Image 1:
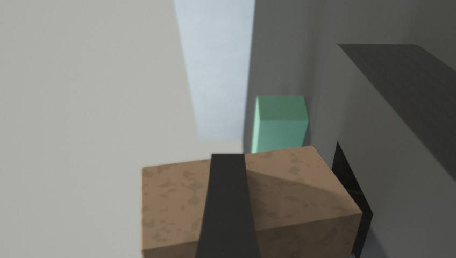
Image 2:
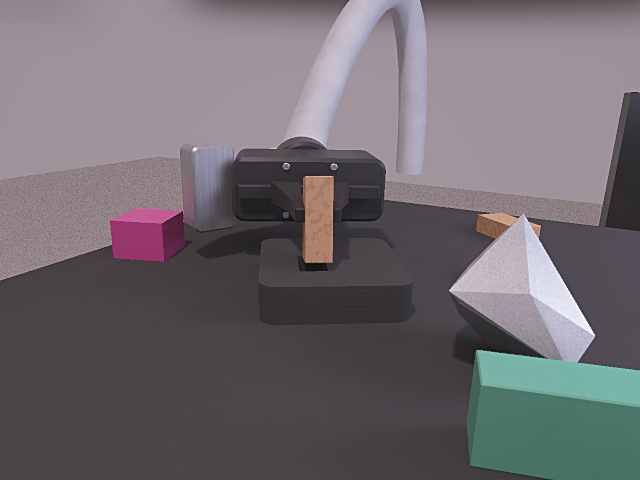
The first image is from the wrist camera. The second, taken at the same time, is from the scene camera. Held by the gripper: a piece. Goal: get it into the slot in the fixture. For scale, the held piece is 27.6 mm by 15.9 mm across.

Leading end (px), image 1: [331, 197]
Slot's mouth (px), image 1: [346, 197]
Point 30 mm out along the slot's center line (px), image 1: [232, 197]
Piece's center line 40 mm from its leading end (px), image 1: [185, 220]
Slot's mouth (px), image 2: [312, 263]
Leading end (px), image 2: [316, 259]
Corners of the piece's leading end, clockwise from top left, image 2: [303, 257], [326, 257], [331, 262], [305, 263]
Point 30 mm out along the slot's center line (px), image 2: [313, 215]
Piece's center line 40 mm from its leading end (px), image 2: [317, 193]
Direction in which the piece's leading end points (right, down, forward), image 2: [-0.01, 1.00, 0.09]
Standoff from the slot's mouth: 3 mm
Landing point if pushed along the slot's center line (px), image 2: [316, 264]
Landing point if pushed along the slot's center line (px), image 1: [341, 197]

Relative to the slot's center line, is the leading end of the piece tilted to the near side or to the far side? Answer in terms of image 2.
Near side

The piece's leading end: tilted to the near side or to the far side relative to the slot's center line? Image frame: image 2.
Near side

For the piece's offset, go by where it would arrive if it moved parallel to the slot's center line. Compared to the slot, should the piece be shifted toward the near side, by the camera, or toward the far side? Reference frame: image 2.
Toward the far side, 3 mm.

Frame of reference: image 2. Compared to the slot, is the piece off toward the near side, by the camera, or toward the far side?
Toward the near side, 3 mm.

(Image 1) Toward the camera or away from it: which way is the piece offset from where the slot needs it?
Away

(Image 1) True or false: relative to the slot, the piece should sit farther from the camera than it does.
False
